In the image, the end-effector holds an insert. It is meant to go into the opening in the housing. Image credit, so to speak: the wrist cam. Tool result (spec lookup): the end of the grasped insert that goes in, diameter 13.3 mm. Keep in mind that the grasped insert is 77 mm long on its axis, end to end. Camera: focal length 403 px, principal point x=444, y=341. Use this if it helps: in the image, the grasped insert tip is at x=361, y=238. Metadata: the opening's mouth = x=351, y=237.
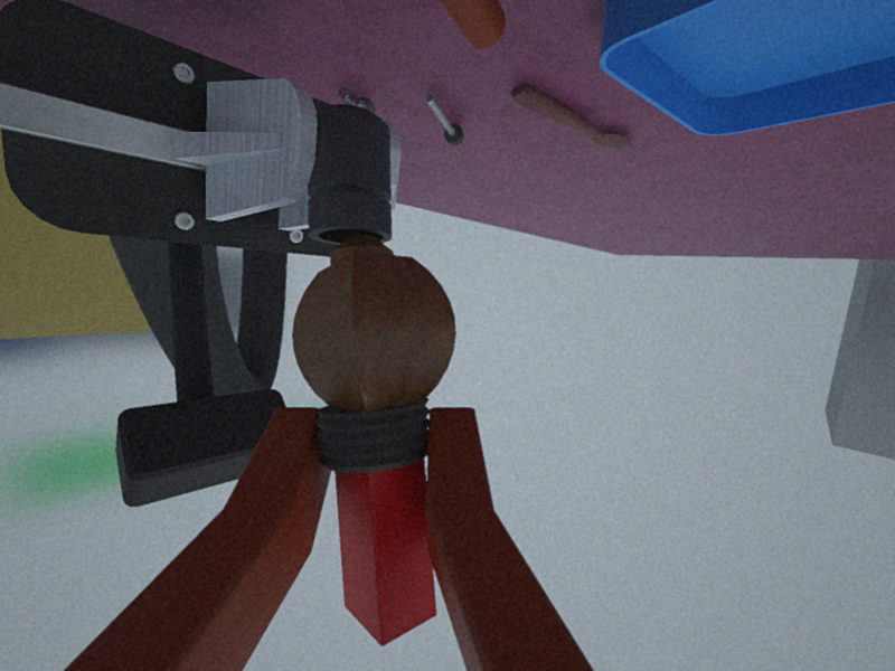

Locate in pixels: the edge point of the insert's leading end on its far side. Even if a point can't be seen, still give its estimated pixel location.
x=361, y=242
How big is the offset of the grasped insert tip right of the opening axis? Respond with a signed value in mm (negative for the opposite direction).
2
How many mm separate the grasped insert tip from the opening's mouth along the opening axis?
0 mm
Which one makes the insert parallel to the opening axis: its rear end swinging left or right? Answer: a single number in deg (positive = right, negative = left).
-3
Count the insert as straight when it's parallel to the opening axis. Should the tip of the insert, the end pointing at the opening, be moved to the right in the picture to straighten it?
Yes
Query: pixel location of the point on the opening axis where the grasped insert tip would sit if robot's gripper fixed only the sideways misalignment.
x=351, y=238
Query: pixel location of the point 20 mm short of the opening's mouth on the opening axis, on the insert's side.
x=353, y=331
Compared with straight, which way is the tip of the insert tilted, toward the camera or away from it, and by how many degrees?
Away from the camera, 4°
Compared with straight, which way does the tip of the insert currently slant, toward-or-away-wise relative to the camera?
Away from the camera
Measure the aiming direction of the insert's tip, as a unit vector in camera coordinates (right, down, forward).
[-0.08, -1.00, 0.03]
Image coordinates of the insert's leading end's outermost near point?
x=361, y=234
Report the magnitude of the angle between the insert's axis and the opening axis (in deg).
5°
